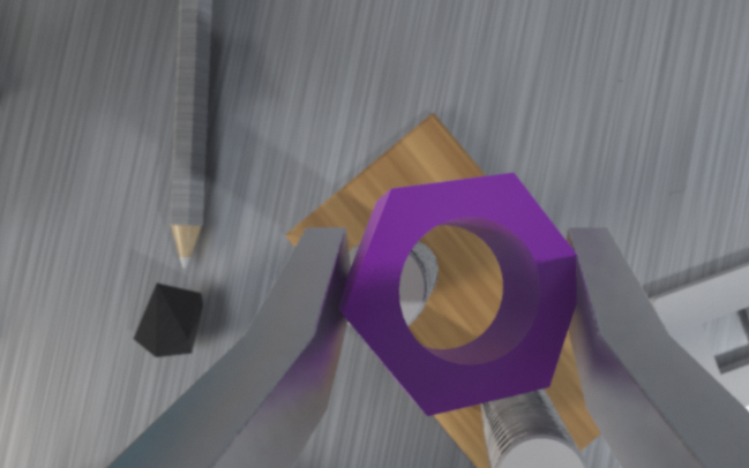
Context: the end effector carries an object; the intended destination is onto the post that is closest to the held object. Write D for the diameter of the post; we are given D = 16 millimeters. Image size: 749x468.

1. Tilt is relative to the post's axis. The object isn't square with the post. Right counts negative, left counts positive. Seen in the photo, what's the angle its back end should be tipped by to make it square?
15°
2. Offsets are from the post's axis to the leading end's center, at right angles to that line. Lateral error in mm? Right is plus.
11 mm
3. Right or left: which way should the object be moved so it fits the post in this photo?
left
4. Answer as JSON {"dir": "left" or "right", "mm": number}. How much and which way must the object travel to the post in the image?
{"dir": "left", "mm": 11}
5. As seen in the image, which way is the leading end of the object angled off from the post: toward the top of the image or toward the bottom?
bottom
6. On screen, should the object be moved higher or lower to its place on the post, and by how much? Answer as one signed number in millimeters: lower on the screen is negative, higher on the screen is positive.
-1 mm
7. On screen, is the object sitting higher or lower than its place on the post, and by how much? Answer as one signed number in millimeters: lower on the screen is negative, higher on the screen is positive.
+1 mm
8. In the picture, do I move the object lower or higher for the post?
Move it lower in the picture.
